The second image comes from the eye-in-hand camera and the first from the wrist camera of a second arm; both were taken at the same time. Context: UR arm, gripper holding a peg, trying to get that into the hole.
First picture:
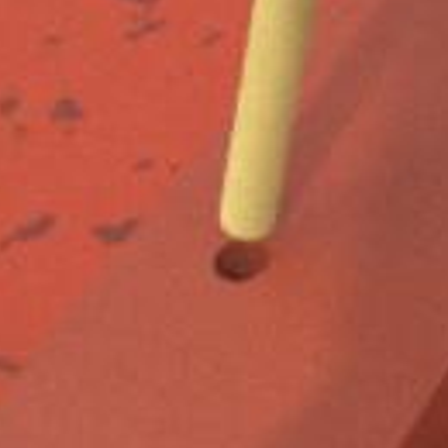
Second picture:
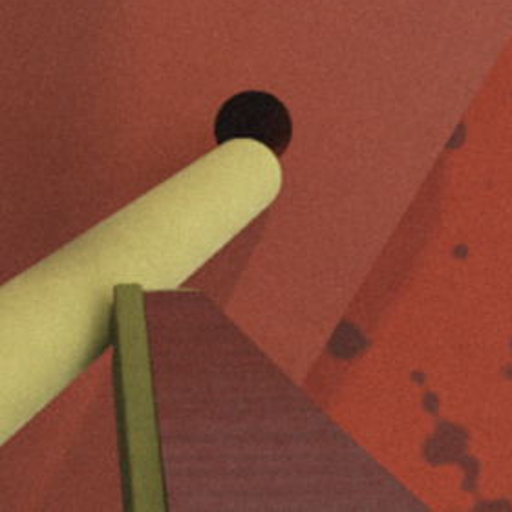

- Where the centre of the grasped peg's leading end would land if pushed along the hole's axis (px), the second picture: (240, 170)
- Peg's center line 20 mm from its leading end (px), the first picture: (279, 40)
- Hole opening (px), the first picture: (241, 259)
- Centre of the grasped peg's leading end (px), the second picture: (243, 175)
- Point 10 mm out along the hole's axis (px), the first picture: (215, 177)
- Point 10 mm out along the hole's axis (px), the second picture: (272, 153)
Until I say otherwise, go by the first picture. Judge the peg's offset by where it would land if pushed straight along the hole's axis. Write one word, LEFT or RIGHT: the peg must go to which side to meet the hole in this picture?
LEFT
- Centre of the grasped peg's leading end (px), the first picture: (247, 219)
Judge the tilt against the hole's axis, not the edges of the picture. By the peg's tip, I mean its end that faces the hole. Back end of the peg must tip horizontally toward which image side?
Left
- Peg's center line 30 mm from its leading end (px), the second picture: (92, 290)
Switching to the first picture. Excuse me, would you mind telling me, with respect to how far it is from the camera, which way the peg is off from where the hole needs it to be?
Too far from the camera
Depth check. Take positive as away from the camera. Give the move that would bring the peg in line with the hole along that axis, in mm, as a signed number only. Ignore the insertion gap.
-2.4
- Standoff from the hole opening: 2.0 mm
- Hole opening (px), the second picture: (253, 128)
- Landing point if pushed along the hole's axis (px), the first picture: (252, 235)
